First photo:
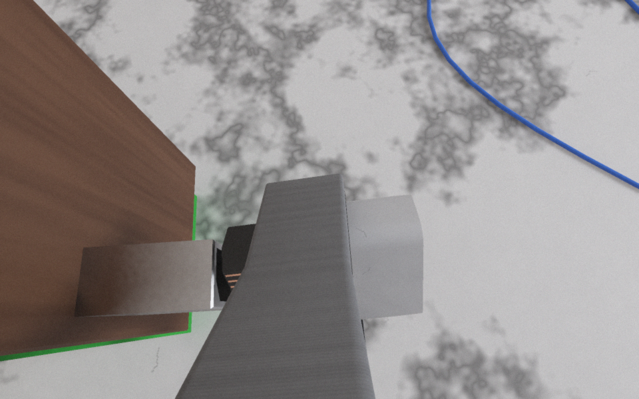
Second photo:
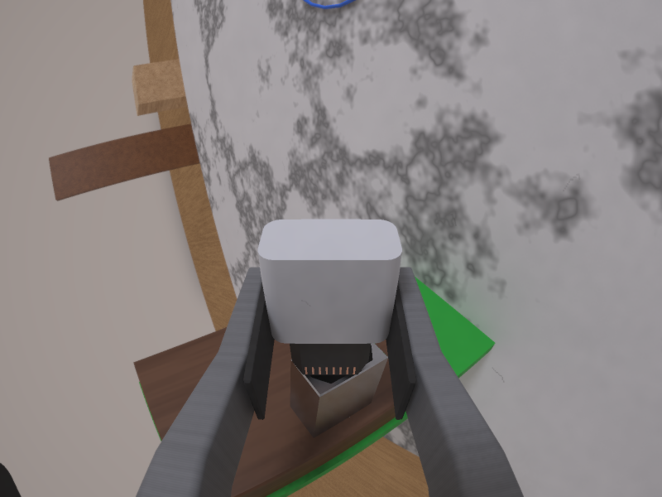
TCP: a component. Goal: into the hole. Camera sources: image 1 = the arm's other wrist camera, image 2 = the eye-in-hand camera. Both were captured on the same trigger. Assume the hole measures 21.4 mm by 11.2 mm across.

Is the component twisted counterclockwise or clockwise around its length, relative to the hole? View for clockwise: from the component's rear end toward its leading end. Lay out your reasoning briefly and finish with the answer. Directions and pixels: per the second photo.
Across its leading end, its midline runs from (292, 358) to (368, 358)
Matched to the hole, that would run from (298, 377) to (359, 341)
So it's rolled about 36° clockwise
=> Clockwise
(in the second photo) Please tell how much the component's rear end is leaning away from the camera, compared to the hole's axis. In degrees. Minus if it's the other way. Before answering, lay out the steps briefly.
If it were straight, the component would be seen about 36° from end-on
It's seen about 35° from end-on
Its rear end leans 36 - 35 = 1° closer to the camera, so its leading end points farther from the camera
=> -1
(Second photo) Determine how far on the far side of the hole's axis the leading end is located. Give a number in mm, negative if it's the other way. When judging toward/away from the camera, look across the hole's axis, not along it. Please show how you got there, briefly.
The second photo: leading end at (330, 359), hole at (340, 358)
The first photo: leading end at (236, 276), hole at (229, 277)
Let g be the gap along the axis, d the offset away from the second photo's camera, and s the offset to the right in the second photo
s ≈ -2.9 mm
In the second photo it looks -0.8 mm out along the axis: 0.6 g + 0.8 d + 0.02 s = -0.8
In the first photo it looks 1.6 mm out along the axis: 0.96 g + 0.21 d + 0.17 s = 1.6
Solving: g = 2.9 mm, d = -3.1 mm
=> -3.1
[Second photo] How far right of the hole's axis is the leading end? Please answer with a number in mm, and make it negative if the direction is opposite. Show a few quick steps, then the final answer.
Leading end at (330, 359), hole at (340, 358)
Gap along the axis ≈ 2.8 mm
Pushed straight in, it lands at (329, 364)
Its miss has a component of 10.1 px left
Scale that way ≈ 3.52 px/mm
Offset = 10.1 / 3.52 = 2.9 mm
=> -2.9
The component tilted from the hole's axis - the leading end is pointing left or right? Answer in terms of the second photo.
Right
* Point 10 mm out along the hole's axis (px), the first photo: (270, 275)
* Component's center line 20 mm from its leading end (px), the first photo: (322, 266)
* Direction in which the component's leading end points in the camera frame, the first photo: [-0.99, 0.13, 0.10]
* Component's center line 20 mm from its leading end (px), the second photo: (330, 310)
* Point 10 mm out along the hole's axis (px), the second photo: (345, 336)
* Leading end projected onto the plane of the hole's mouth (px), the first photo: (224, 276)
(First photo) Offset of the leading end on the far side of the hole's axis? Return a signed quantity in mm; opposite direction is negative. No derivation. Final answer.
-4.1
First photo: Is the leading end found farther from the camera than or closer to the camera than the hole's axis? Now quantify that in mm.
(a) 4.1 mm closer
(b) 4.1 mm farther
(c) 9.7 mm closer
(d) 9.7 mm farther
a
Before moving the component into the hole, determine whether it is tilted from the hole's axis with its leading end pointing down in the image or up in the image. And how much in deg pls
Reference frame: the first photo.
3° down
